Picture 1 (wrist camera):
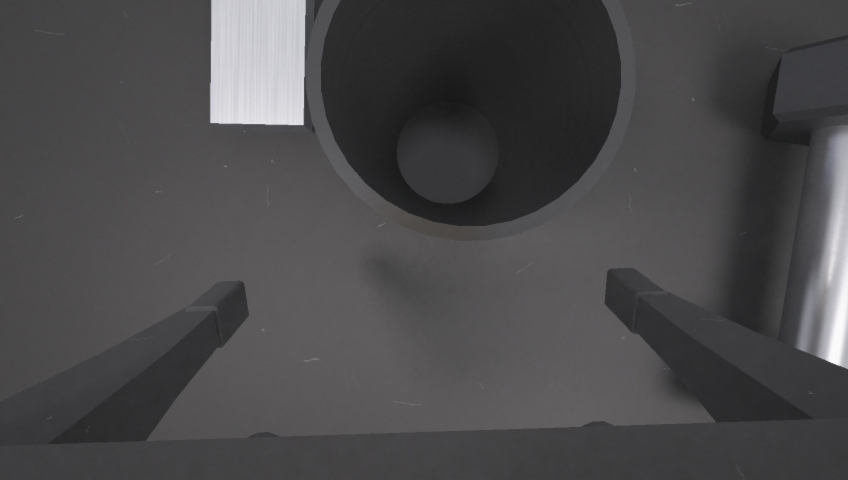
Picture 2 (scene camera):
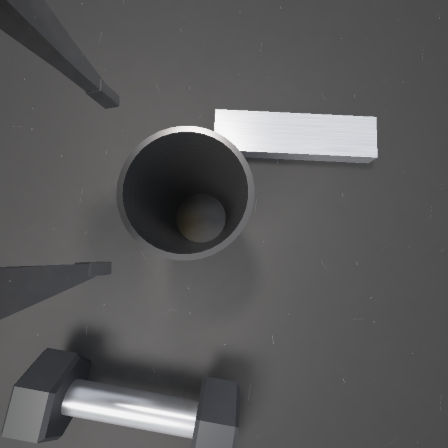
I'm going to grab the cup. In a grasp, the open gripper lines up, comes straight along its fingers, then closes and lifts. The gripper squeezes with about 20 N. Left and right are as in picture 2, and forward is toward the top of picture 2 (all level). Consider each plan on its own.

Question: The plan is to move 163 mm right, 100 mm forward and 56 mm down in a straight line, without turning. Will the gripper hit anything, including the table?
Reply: Yes.

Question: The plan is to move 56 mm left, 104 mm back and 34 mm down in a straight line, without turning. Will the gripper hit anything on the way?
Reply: Yes.

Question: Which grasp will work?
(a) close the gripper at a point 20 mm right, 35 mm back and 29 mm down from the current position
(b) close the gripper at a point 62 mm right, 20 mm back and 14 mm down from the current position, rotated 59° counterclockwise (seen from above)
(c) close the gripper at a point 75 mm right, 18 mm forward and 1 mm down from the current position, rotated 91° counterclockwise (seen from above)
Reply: (b)
